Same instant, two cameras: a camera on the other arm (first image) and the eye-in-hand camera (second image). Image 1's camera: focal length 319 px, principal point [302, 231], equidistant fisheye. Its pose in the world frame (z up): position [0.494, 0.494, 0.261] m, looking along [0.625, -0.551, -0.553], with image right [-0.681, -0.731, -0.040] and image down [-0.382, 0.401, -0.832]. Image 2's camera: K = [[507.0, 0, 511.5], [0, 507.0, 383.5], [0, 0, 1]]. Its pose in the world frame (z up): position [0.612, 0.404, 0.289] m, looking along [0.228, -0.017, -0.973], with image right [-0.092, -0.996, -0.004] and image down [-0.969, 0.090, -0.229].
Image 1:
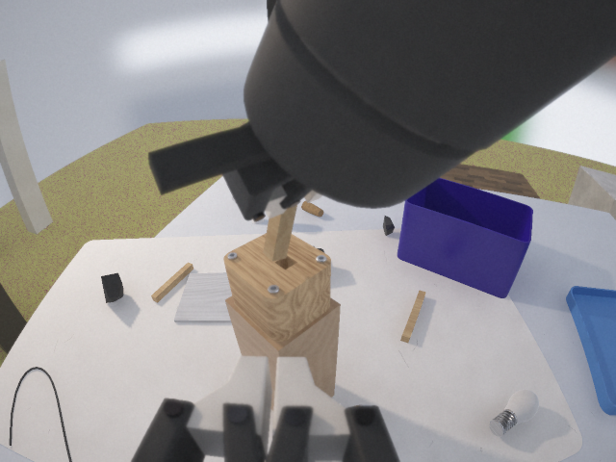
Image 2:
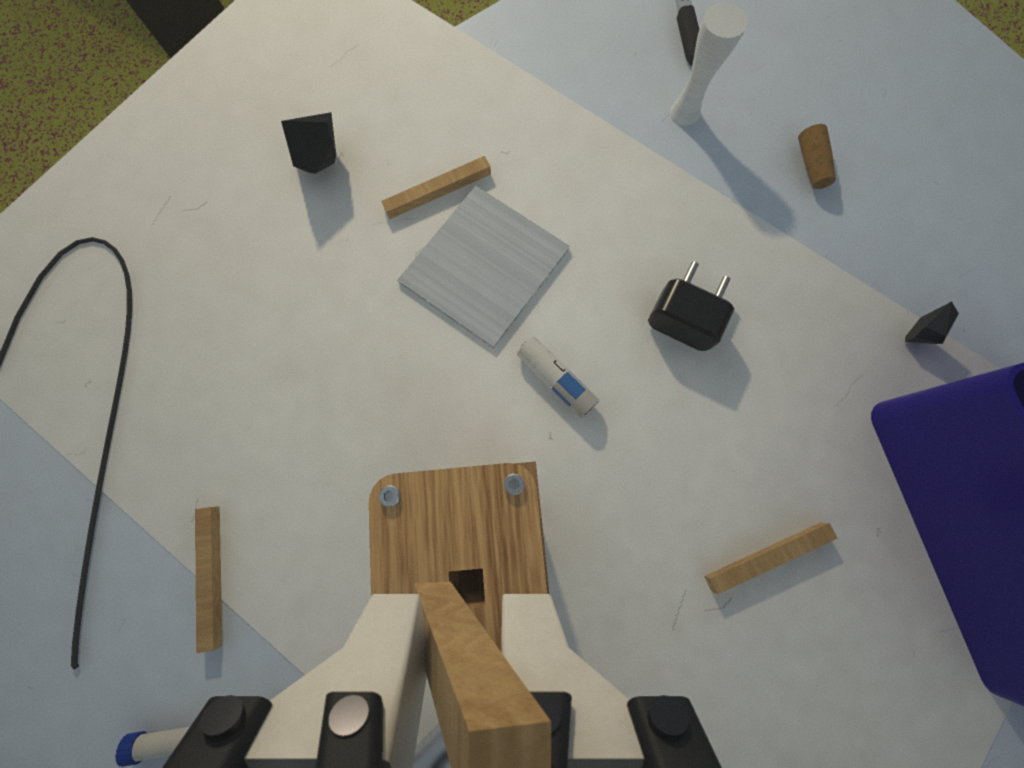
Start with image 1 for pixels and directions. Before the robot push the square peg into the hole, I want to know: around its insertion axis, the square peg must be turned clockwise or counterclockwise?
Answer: Counterclockwise
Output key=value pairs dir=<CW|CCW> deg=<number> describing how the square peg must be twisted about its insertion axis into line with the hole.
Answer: dir=CCW deg=5.3
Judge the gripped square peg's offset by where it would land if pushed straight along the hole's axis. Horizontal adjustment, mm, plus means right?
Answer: 5.2 mm
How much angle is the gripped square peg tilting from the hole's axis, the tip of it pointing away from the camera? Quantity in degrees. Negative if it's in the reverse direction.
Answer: -5.4
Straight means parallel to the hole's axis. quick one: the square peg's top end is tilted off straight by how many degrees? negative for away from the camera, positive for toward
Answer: -5.4°
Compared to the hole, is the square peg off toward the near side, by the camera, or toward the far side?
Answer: Toward the near side, 4.8 mm.
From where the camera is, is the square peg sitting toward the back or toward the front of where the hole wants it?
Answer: front
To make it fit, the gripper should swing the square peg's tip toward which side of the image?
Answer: Right
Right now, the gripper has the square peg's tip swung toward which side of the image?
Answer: Left
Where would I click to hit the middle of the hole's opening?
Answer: [286, 262]
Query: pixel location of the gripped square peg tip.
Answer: [274, 255]
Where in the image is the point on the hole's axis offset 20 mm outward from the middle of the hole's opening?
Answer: [283, 229]
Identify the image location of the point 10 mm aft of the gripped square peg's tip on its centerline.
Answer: [278, 237]
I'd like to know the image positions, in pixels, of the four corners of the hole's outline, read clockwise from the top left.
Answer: [274, 262], [286, 255], [297, 262], [285, 269]
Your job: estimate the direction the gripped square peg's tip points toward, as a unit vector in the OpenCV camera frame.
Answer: [-0.20, 0.88, 0.44]
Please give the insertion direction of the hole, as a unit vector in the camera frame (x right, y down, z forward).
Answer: [0.04, 0.83, 0.55]
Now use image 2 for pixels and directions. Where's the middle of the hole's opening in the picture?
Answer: [466, 588]
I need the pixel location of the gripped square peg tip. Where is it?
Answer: [431, 601]
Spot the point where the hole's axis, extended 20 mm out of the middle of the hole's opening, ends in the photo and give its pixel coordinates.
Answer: [457, 604]
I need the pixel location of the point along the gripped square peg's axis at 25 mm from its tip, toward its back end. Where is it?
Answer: [447, 635]
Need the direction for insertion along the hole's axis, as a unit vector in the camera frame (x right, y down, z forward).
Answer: [0.00, 0.23, 0.97]
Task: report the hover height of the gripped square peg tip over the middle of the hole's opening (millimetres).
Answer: 8.8 mm
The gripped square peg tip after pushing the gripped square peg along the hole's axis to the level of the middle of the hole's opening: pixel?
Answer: [437, 594]
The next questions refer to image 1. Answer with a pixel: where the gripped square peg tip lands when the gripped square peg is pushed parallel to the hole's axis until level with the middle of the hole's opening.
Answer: [276, 269]
